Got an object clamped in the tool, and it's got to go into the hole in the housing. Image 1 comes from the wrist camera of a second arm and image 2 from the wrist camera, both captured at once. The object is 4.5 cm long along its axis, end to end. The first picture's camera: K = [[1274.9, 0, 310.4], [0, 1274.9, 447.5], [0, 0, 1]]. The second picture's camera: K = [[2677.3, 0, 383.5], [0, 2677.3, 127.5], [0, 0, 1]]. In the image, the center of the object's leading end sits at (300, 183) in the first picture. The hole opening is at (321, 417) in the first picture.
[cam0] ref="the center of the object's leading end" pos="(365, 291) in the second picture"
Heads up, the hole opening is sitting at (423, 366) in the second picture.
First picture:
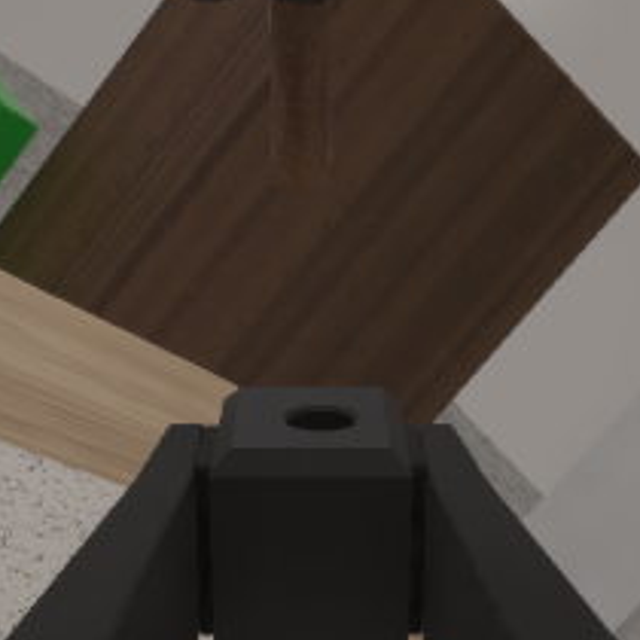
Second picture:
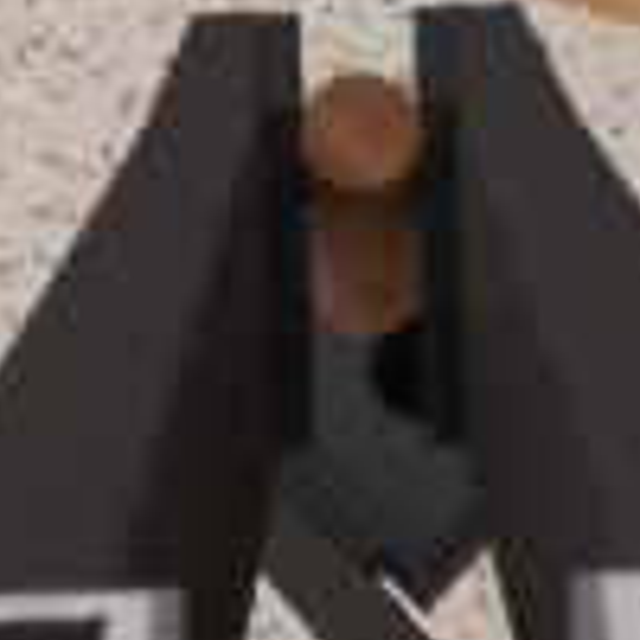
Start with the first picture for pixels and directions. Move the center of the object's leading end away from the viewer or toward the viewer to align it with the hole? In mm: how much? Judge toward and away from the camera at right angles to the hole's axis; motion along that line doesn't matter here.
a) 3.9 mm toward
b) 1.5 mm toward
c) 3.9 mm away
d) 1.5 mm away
a
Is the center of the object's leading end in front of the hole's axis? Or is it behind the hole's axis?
behind
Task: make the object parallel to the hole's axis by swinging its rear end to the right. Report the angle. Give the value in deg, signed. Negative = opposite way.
-1
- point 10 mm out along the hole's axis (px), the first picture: (321, 339)
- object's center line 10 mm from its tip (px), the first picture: (300, 95)
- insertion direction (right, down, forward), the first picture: [0.00, 0.93, 0.36]
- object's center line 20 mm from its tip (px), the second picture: (363, 228)
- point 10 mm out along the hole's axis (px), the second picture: (424, 345)
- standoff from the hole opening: 28.1 mm
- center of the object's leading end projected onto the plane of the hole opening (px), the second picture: (368, 356)
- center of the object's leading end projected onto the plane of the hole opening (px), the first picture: (300, 407)
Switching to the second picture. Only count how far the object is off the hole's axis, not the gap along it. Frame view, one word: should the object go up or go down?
down
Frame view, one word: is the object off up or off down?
up
